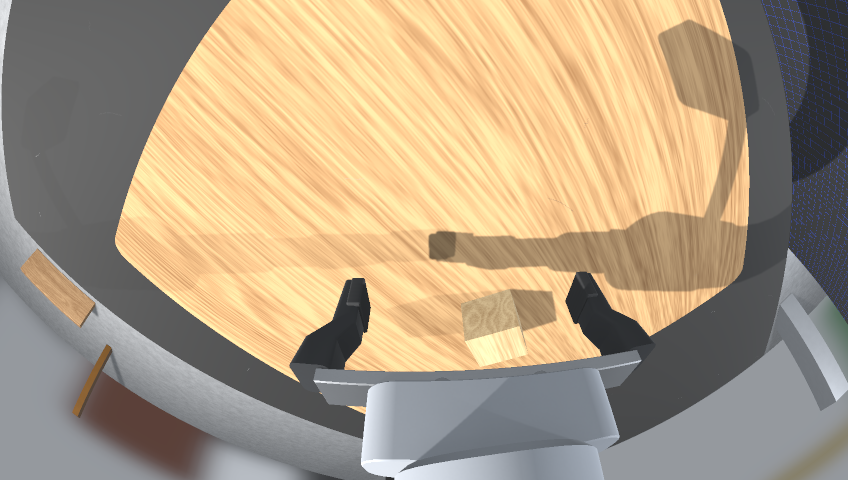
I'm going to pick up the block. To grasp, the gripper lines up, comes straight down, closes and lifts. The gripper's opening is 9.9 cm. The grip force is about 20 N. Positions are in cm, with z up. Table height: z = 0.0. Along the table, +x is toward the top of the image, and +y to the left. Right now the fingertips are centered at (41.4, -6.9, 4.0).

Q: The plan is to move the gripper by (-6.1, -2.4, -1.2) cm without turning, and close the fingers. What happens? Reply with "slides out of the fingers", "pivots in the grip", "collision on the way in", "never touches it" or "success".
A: success

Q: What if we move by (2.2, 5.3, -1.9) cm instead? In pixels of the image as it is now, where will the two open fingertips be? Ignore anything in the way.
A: (267, 233) and (465, 228)

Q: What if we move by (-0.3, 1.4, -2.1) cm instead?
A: (347, 268) and (532, 264)

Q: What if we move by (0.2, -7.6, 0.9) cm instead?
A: (532, 303) and (684, 288)
